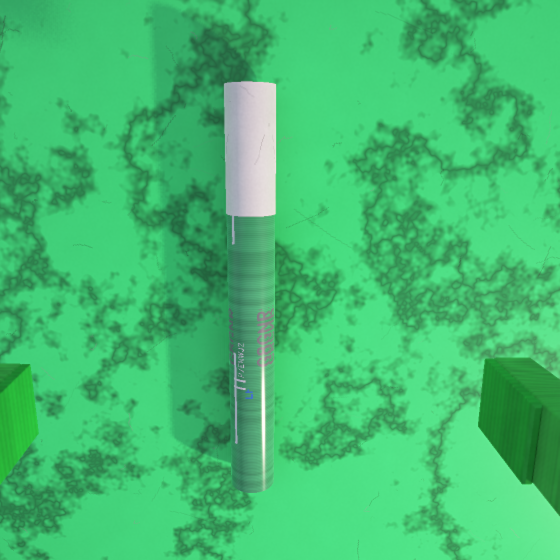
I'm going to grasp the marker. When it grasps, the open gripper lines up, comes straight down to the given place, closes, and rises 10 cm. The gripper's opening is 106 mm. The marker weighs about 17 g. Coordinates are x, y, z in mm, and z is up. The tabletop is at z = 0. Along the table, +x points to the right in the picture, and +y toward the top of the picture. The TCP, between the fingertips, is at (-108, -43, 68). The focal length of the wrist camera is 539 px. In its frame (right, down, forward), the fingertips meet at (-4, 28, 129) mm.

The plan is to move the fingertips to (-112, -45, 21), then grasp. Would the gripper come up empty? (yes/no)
yes

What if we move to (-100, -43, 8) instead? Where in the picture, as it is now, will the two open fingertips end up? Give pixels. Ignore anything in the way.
(131, 317) and (437, 315)
